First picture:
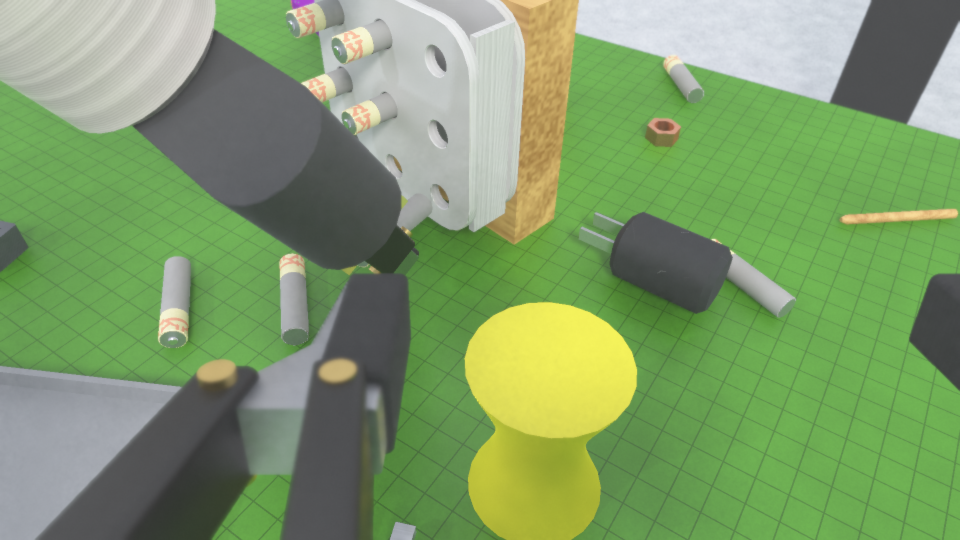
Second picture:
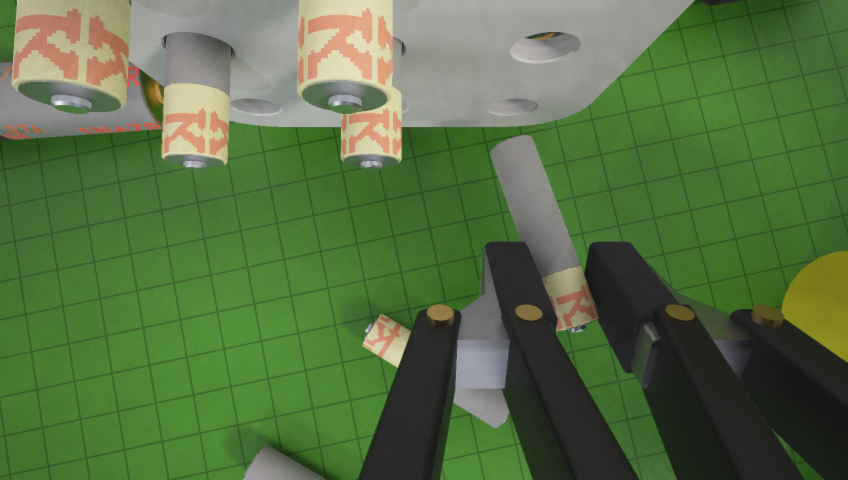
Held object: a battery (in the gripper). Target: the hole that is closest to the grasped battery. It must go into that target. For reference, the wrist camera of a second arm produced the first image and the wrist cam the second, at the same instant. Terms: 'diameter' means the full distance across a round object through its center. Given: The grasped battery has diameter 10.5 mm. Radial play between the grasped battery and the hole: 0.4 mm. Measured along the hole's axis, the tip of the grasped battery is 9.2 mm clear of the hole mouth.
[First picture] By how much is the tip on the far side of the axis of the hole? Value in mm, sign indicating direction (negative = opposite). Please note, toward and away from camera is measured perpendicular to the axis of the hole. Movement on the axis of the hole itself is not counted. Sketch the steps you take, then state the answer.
The first picture: tip at [422, 204], hole at [439, 196]
The second picture: tip at [510, 144], hole at [512, 107]
Let g be the gap along the axis, d the offset away from the first picture's camera, and s the offset downward in the first picture
s ≈ -0.8 mm
In the first picture it looks 7.9 mm out along the axis: 0.85 g + 0.52 d = 7.9
In the second picture it looks -0.5 mm across the axis (right is positive): -0.83 d + 0.56 s = -0.5
Solving: g = 9.3 mm, d = 0.1 mm
So: 0.1
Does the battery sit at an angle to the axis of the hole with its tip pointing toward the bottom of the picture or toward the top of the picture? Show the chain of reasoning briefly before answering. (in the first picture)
Tip at [422, 204]
10 mm back along its center line: [409, 215]
If it were straight, that would be at [403, 214]
The difference has a component of 2.8 px toward the bottom of the picture
At about 2.47 px/mm, that's 2.8 / 2.47 = 1.1 mm
Its rear end leans asin(1.1 / 10) = 6° that way, so its tip points toward the top of the picture
So: Up
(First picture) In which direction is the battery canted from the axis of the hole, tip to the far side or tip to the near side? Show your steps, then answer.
If it were straight, the battery would be seen about 60° from end-on
It's seen about 43° from end-on
Its rear end leans 60 - 43 = 17° to the near side, so its tip points to the far side
So: Far side
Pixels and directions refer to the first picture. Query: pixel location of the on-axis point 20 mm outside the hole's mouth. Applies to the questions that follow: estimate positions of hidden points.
[403, 217]
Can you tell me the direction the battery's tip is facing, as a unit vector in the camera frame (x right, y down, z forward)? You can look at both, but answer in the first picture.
[0.48, -0.49, 0.73]
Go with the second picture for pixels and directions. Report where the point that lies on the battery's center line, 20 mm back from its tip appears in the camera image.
[539, 223]
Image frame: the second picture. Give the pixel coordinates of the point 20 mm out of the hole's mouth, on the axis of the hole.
[513, 190]
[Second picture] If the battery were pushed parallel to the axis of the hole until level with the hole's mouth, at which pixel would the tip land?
[509, 107]
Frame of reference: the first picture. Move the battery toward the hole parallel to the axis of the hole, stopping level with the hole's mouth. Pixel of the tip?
[438, 195]
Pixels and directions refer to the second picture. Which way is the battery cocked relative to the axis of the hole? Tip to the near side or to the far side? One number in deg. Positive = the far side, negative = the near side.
4
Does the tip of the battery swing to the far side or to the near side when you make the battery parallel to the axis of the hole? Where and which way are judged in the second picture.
Near side
